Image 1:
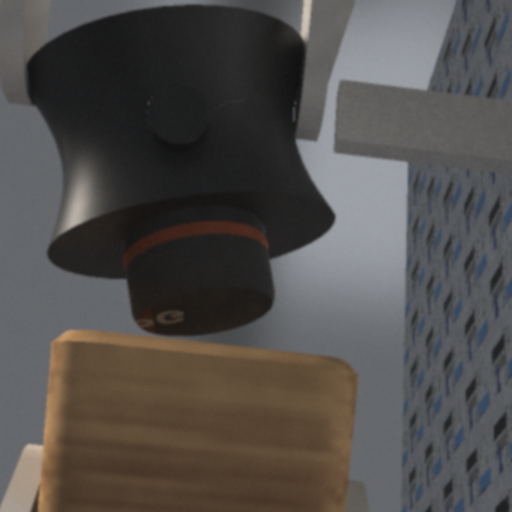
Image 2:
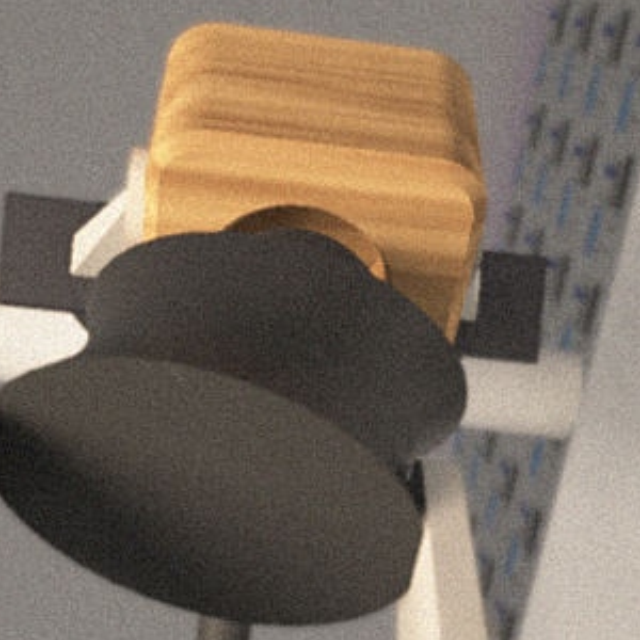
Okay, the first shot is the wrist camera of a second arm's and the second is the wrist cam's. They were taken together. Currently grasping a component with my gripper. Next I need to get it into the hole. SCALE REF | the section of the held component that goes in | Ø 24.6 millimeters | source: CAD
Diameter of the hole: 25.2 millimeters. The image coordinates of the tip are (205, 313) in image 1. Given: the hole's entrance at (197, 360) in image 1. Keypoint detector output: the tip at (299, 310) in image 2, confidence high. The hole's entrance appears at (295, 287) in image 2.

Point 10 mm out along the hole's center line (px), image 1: (203, 300)
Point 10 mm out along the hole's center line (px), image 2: (293, 332)
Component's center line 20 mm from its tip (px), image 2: (259, 385)
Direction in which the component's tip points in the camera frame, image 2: [0.22, -0.57, 0.79]
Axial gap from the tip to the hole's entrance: 8 mm
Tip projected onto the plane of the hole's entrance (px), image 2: (301, 272)
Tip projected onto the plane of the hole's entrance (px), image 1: (200, 363)
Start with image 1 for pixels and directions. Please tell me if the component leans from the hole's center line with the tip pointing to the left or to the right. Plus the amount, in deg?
14 deg right
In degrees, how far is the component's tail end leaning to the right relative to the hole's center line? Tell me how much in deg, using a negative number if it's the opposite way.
-14
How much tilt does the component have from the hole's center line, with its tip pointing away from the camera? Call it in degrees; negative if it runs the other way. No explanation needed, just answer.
-9
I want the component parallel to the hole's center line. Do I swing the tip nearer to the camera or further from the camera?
Further
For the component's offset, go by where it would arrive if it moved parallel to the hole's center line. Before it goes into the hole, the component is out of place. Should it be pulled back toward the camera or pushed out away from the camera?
Pulled back
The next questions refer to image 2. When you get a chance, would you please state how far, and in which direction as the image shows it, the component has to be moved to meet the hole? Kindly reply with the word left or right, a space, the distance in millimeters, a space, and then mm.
left 1 mm
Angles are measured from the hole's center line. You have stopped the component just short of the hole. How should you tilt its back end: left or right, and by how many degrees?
Right, 13°
